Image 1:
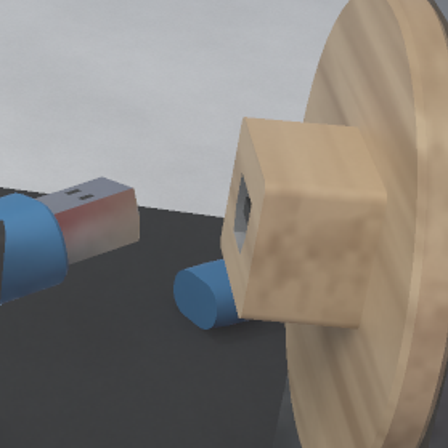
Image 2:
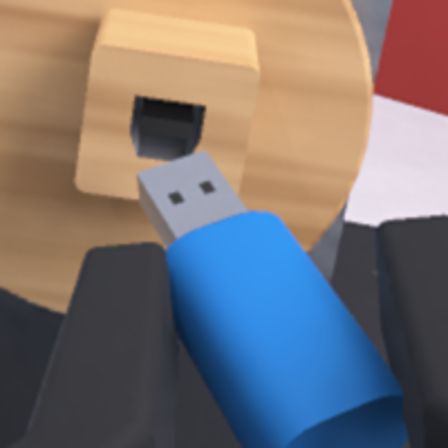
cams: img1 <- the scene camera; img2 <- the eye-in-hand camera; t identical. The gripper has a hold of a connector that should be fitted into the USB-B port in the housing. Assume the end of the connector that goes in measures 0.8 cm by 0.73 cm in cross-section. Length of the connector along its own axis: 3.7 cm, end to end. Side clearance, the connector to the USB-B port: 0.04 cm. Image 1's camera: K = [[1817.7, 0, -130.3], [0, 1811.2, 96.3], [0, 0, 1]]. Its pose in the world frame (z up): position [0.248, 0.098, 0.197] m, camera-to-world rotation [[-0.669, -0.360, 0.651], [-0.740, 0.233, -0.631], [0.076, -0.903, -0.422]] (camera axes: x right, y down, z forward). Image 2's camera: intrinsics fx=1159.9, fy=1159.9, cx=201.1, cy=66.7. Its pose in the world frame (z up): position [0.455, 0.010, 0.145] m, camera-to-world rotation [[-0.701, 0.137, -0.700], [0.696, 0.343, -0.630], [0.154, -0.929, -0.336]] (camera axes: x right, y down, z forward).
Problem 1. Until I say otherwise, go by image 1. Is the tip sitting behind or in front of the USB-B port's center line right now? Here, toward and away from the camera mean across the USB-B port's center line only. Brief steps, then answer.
Image 1: tip at (124, 208), USB-B port at (241, 215)
Image 2: tip at (172, 185), USB-B port at (165, 130)
Let g be the gap along the axis, d the offset away from image 1's camera, and s the offset downward in image 1
s ≈ 0.5 mm
In image 1 it looks 14.5 mm out along the axis: 0.98 g + 0.19 d = 14.5
In image 2 it looks 1.2 mm across the axis (right is positive): -0.92 d + 0.4 s = 1.2
Solving: g = 15.0 mm, d = -1.1 mm
Answer: In front
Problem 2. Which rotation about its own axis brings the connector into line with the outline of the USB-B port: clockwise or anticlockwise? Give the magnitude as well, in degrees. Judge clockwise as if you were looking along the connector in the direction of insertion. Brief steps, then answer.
Across its tip, its midline runs from (119, 181) to (129, 235)
Matched to the USB-B port, that would run from (123, 183) to (125, 233)
So it's rolled about 15° anticlockwise
Answer: 15° clockwise
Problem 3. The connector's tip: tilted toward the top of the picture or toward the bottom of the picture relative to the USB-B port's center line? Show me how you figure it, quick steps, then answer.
Tip at (124, 208)
10 mm back along its center line: (54, 232)
If it were straight, that would be at (45, 201)
The difference has a component of 29.1 px toward the bottom of the picture
At about 7.95 px/mm, that's 29.1 / 7.95 = 3.7 mm
Its tail end leans asin(3.7 / 10) = 22° that way, so its tip points toward the top of the picture
Answer: Up
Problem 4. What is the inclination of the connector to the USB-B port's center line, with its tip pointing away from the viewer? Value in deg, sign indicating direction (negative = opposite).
20
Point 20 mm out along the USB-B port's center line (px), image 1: (84, 201)
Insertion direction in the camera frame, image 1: [1.00, 0.09, -0.01]
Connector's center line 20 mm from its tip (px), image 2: (254, 311)
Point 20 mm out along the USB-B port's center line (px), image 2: (159, 205)
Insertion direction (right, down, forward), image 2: [0.00, -0.34, 0.94]
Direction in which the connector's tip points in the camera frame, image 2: [-0.41, -0.53, 0.74]
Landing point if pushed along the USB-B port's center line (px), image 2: (175, 131)
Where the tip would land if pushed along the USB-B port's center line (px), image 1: (243, 219)
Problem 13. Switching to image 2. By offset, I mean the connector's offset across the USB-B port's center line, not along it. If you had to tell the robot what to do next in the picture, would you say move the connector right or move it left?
I'd say move it left.
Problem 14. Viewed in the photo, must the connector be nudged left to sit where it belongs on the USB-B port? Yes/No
Yes
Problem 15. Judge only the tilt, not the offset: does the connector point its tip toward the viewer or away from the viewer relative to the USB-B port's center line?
Toward
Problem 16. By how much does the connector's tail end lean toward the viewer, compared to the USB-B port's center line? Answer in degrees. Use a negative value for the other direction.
-14
